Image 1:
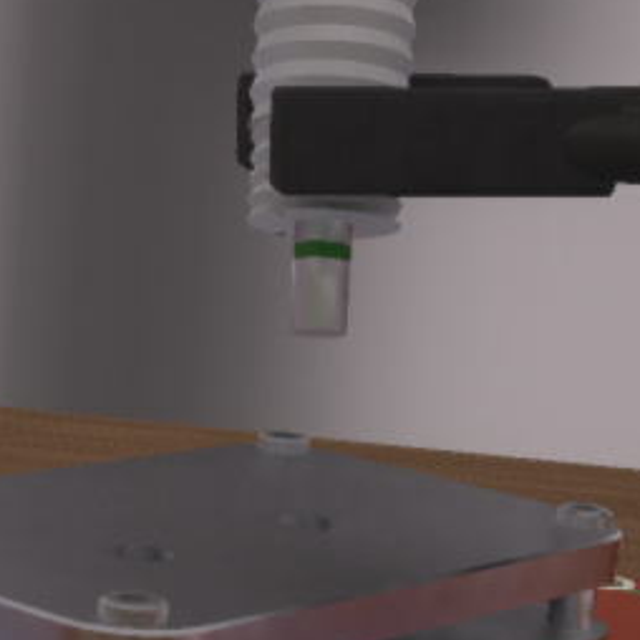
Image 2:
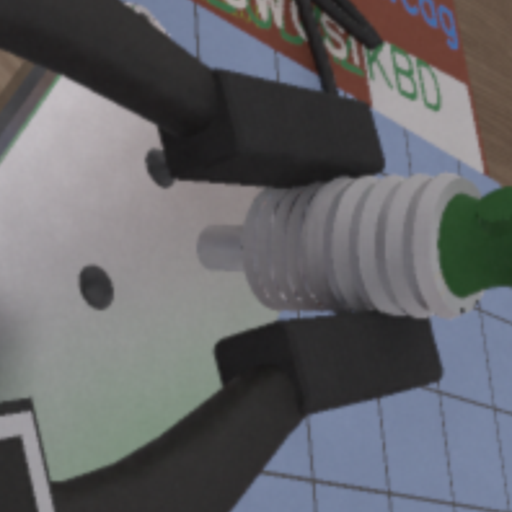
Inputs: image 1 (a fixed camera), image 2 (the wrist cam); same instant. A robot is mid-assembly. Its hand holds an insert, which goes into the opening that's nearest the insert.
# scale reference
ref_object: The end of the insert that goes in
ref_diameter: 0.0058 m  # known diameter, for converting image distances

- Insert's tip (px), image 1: x=317, y=333
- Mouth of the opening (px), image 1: x=312, y=522
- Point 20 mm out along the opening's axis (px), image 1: x=331, y=327
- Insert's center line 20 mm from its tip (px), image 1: x=328, y=134
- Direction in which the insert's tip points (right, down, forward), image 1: [-0.06, 1.00, -0.02]
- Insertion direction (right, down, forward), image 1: [-0.08, 0.96, 0.27]
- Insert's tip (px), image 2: x=210, y=247
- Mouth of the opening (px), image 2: x=96, y=287
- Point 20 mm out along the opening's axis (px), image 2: x=208, y=243
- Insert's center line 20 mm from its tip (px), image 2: x=343, y=246
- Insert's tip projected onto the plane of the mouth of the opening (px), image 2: x=103, y=289
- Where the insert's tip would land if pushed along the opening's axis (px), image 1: x=299, y=520
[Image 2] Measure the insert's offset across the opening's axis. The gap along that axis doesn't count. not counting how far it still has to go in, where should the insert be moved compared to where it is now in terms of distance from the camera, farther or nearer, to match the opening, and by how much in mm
nearer, 1 mm
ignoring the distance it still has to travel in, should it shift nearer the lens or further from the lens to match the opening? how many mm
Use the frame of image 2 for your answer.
nearer the lens, 1 mm
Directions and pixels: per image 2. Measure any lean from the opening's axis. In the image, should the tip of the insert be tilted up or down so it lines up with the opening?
down
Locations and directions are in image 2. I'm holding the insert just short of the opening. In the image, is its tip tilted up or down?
Up
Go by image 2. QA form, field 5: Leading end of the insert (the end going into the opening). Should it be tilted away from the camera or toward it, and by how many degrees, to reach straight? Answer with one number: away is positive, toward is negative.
-4.0°
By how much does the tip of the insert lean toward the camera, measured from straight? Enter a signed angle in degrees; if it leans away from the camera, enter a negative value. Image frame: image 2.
-4.0°
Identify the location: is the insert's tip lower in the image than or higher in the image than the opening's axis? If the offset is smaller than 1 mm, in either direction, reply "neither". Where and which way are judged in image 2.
neither
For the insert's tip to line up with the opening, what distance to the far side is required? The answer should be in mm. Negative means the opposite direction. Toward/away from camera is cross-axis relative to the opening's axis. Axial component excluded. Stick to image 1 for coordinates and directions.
0
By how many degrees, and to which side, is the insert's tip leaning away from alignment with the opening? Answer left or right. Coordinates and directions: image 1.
2.4 degrees, right
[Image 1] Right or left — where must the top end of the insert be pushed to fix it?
It must be pushed to the right.
